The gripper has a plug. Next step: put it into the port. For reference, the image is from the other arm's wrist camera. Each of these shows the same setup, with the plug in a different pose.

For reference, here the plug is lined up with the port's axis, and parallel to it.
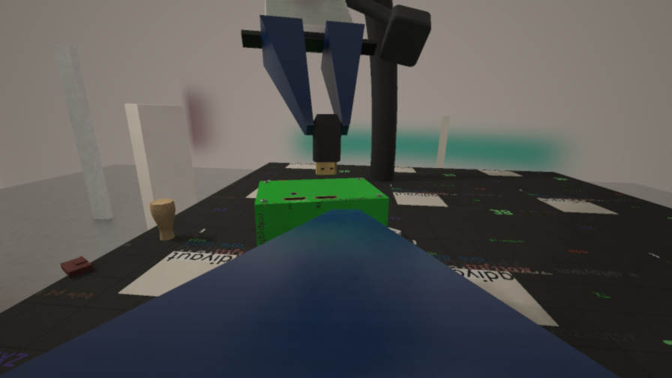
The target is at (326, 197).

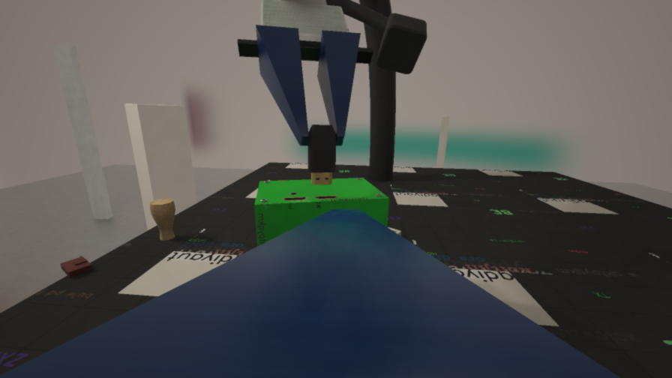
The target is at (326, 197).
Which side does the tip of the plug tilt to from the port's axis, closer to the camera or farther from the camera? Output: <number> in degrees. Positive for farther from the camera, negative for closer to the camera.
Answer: 0

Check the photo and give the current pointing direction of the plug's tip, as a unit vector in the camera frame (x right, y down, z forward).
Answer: [-0.02, 0.96, 0.27]

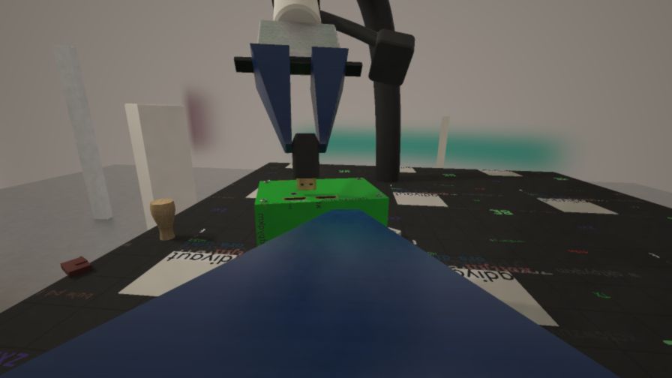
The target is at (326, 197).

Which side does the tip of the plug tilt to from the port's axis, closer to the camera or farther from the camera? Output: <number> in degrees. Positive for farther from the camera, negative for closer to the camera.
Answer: -4

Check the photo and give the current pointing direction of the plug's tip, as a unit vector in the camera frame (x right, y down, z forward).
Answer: [0.00, 0.98, 0.21]

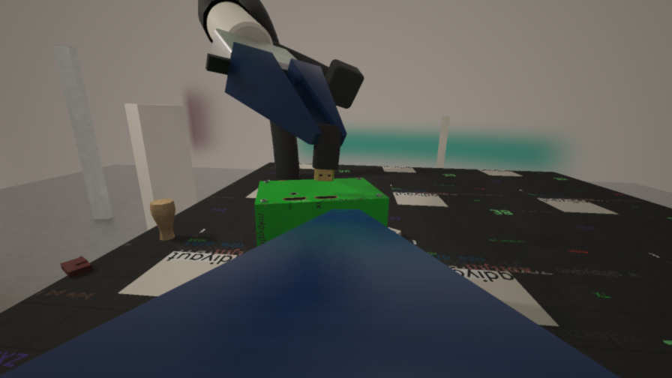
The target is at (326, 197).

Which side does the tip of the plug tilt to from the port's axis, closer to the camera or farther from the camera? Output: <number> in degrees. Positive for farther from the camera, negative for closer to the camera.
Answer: 0

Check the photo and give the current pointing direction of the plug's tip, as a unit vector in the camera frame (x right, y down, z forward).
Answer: [-0.10, 0.96, 0.26]

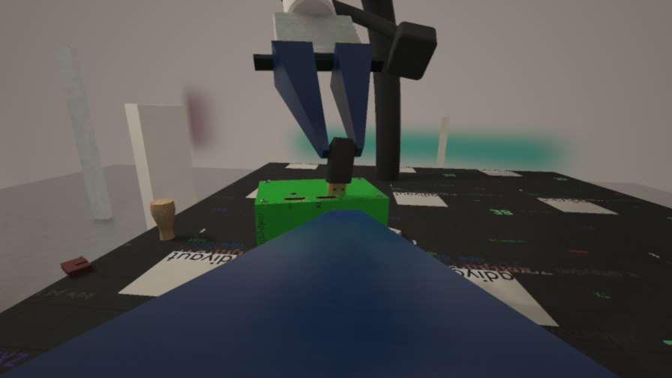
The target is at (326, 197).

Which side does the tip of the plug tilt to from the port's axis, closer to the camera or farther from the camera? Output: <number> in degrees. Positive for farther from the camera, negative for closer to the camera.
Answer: -1

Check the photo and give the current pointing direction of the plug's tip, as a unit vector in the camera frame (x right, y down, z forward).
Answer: [-0.11, 0.96, 0.25]

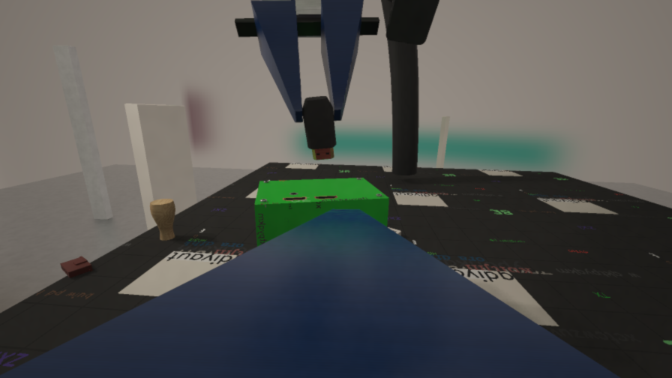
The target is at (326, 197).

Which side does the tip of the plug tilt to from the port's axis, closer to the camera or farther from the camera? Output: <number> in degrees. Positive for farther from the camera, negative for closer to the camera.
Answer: 17

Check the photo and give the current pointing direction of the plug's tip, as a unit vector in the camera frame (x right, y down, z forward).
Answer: [0.09, 0.83, 0.55]

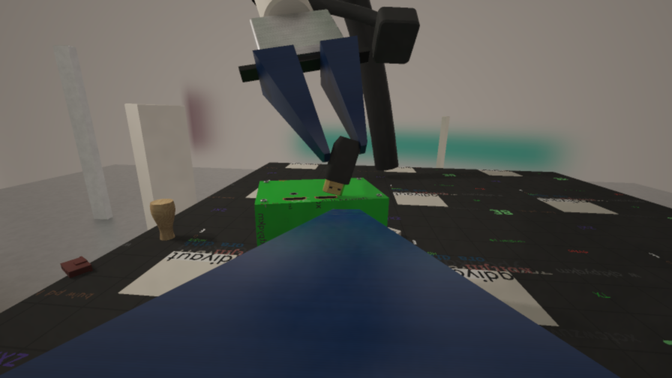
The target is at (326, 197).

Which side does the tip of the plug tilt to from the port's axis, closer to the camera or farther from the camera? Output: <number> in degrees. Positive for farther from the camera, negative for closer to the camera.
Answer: -4

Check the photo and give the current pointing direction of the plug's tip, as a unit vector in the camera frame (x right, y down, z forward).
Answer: [-0.30, 0.94, 0.18]

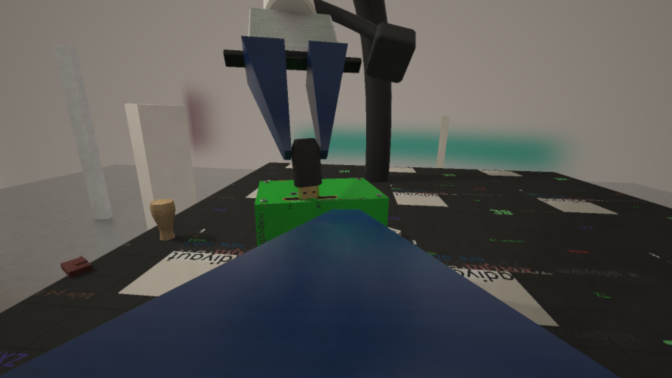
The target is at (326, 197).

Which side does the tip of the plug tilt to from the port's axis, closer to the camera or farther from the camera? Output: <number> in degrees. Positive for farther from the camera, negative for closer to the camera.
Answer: 0

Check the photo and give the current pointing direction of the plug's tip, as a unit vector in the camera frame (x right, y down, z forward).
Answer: [0.05, 0.96, 0.28]
